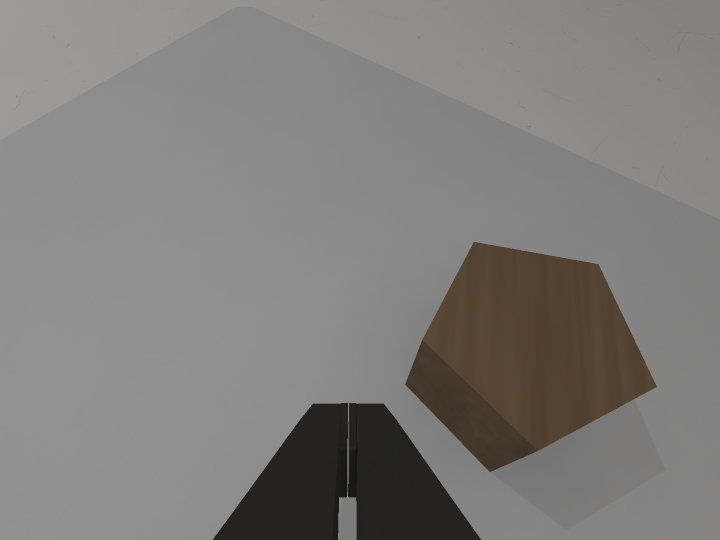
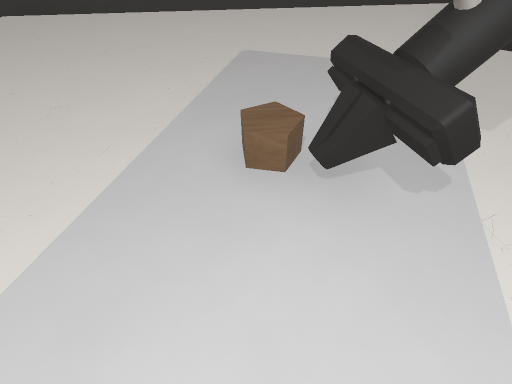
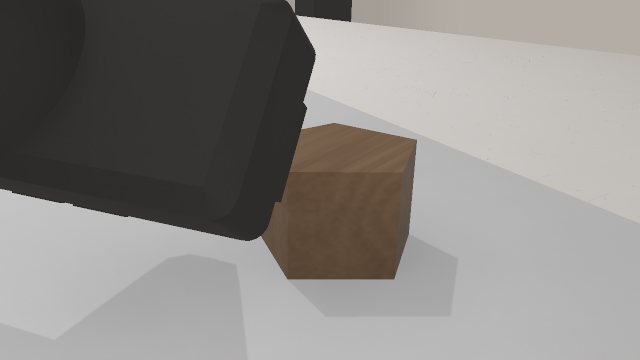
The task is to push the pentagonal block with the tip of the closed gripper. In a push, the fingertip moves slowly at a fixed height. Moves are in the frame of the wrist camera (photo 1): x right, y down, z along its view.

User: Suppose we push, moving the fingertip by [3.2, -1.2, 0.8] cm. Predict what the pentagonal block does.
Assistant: It slides along with almost no turn.

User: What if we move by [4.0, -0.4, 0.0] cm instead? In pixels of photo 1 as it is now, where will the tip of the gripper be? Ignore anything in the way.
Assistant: [519, 409]

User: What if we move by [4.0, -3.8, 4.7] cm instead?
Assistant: [467, 264]

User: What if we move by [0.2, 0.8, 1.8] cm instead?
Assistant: [355, 429]

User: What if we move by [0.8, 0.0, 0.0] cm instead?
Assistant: [380, 425]
